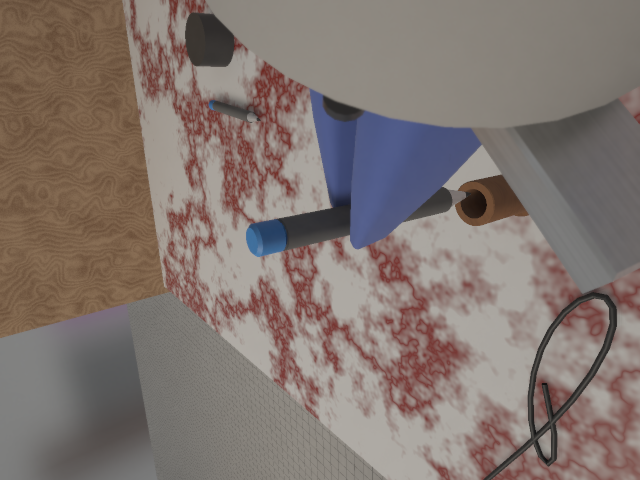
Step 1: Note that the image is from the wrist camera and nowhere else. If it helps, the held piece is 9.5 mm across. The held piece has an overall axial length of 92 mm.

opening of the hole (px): (473, 203)
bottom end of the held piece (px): (469, 193)
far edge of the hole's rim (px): (461, 206)
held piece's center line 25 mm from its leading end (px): (423, 203)
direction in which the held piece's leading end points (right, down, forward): [0.83, -0.20, 0.52]
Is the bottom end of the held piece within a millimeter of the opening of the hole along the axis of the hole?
no
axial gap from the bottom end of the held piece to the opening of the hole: 13 mm
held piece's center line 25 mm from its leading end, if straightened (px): (426, 203)
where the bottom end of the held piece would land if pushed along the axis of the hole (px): (489, 188)
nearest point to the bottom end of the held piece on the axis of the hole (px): (453, 209)
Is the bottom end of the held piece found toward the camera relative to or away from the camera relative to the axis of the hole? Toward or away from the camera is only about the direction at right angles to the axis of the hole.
toward
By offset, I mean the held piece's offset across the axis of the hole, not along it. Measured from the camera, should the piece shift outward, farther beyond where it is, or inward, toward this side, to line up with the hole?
Outward
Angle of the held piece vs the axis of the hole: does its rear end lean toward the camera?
no
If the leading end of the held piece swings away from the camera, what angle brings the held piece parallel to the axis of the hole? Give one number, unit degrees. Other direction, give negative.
3
